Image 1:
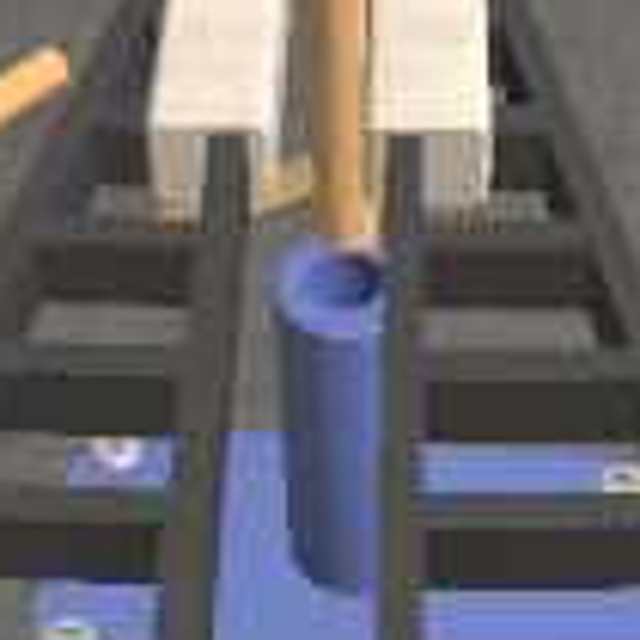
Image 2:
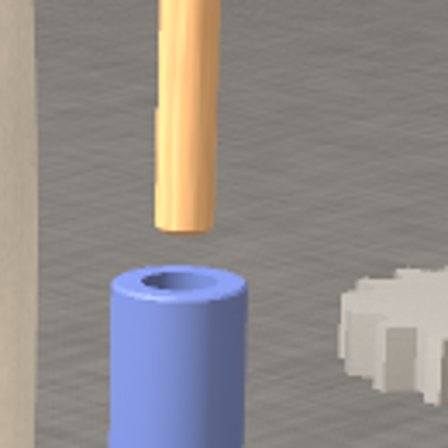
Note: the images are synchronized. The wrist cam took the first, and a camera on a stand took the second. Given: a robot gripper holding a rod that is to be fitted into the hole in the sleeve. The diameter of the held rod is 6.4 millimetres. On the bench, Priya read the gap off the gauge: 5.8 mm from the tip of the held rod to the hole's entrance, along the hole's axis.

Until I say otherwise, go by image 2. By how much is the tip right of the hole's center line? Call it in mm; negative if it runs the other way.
0
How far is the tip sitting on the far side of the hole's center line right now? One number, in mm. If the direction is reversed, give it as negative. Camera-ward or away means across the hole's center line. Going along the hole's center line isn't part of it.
-1
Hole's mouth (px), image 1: (344, 280)
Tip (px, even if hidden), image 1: (347, 235)
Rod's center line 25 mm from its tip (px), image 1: (341, 42)
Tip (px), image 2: (184, 230)
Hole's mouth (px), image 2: (179, 281)
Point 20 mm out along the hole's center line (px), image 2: (183, 99)
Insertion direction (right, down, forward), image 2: [0.01, 0.94, 0.34]
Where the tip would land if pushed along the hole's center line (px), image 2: (183, 282)
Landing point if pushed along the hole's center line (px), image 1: (348, 275)
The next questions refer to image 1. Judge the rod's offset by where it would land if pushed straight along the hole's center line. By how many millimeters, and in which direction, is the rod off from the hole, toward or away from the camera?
1 mm away from the camera
